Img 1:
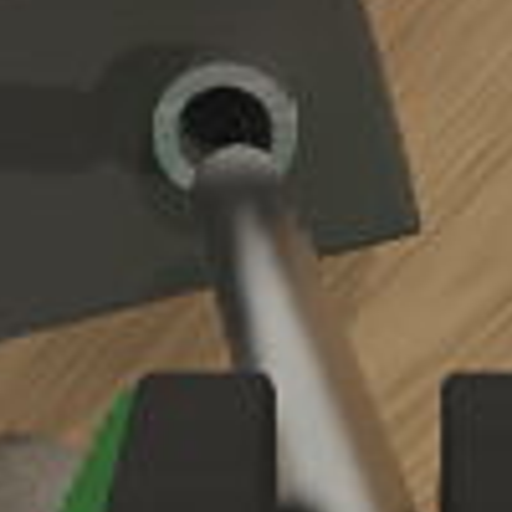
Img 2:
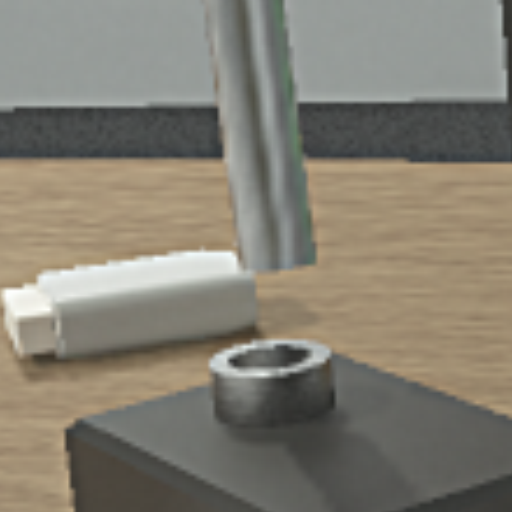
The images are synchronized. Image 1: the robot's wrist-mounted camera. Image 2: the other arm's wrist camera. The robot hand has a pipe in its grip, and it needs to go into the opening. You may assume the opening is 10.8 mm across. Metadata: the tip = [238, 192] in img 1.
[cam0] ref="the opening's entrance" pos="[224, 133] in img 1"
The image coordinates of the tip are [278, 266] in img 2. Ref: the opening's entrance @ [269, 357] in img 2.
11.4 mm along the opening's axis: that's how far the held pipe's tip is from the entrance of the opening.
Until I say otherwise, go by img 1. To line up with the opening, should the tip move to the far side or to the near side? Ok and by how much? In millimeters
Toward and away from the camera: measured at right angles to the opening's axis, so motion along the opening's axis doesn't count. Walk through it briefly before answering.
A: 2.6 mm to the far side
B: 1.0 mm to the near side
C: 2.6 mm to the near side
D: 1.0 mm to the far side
Img 1: tip at [238, 192], opening at [224, 133]
Img 2: tip at [278, 266], opening at [269, 357]
Let g be the gap along the axis, d the offset away from img 1's camera, and s the offset to the right in img 1
s ≈ 2.0 mm
In img 1 it looks 6.0 mm out along the axis: 0.31 g + 0.95 d - 0.01 s = 6.0
In img 2 it looks 11.6 mm out along the axis: 0.96 g + 0.04 d + 0.28 s = 11.6
Solving: g = 11.4 mm, d = 2.6 mm
So: C
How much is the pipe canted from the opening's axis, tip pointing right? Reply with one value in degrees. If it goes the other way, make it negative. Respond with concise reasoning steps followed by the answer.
Tip at [238, 192]
50 mm back along its center line: [305, 398]
If it were straight, that would be at [224, 401]
The difference has a component of 80.9 px right
At about 12.54 px/mm, that's 80.9 / 12.54 = 6.5 mm
Its rear end leans asin(6.5 / 50) = 7° that way, so its tip points left
So: -7
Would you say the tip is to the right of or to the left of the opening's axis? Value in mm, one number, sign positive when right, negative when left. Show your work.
Tip at [238, 192], opening at [224, 133]
Gap along the axis ≈ 11.4 mm
Pushed straight in, it lands at [241, 157]
Its miss has a component of 18.1 px right
Scale that way ≈ 9.15 px/mm
Offset = 18.1 / 9.15 = 2.0 mm
So: +2.0
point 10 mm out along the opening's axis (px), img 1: [222, 162]
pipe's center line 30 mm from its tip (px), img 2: [248, 34]
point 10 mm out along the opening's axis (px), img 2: [262, 283]
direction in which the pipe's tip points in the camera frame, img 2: [0.12, 0.99, 0.12]
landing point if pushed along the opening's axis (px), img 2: [287, 350]
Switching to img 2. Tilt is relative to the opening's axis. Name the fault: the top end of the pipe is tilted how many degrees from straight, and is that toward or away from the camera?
7 degrees away from the camera
